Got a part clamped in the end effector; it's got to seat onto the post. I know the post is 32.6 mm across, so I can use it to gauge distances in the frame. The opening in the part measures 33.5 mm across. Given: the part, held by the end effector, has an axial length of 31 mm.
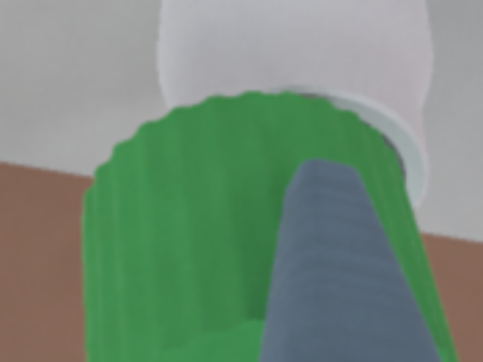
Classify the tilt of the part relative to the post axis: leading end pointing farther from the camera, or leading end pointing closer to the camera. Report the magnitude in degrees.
1 degree farther
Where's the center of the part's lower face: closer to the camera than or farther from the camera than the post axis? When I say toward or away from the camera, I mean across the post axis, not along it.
Closer
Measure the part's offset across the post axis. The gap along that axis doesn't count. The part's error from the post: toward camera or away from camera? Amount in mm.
Toward camera, 3 mm.
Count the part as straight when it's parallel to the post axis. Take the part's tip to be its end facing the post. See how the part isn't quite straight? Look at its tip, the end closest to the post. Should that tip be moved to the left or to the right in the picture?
Right
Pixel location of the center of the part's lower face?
(244, 209)
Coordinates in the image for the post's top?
(299, 183)
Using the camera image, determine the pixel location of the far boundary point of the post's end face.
(298, 261)
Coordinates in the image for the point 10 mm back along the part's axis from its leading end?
(255, 274)
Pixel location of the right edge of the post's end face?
(424, 181)
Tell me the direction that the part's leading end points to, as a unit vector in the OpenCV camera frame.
[-0.12, -0.64, 0.76]
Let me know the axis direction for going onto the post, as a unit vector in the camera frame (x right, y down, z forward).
[0.01, -0.66, 0.75]
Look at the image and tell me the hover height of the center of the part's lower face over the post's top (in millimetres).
7
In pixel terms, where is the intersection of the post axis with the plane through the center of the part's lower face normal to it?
(300, 223)
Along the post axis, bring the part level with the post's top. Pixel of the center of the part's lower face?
(244, 169)
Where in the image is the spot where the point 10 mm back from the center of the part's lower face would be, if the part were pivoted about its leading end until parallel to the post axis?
(243, 276)
